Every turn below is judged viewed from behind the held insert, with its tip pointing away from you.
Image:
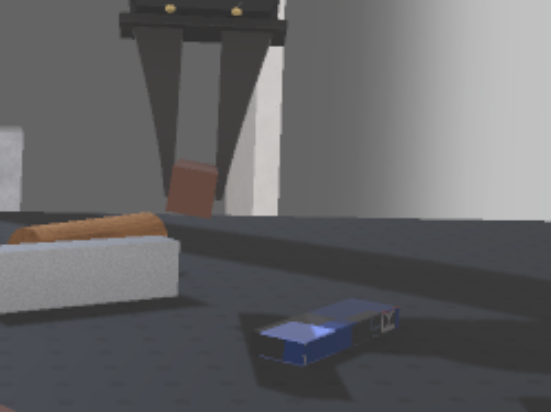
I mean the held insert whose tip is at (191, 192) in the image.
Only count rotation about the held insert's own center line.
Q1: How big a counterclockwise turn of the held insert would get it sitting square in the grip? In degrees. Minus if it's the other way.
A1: -7
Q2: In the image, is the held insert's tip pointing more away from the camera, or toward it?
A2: Toward
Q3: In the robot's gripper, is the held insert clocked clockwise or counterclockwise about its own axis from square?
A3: Counterclockwise
